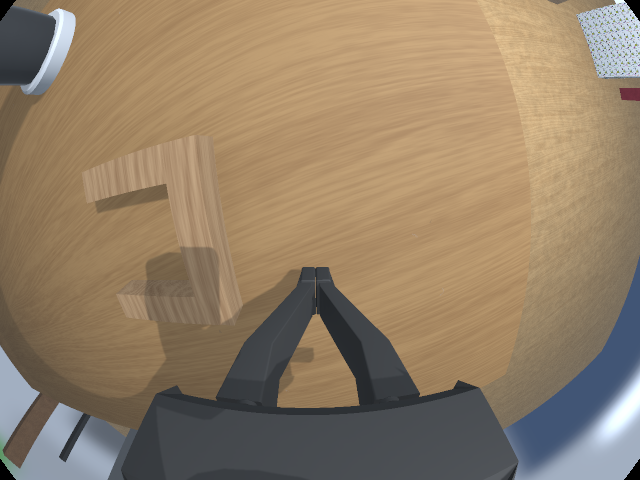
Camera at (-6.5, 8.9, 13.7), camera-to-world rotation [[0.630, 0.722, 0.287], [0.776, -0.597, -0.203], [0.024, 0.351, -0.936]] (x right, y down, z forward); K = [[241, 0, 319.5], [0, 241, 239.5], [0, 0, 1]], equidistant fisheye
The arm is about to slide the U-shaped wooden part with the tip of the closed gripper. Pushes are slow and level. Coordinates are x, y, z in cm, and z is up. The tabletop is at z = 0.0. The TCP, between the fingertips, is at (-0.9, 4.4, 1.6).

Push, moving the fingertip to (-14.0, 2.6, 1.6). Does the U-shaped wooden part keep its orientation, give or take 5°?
No
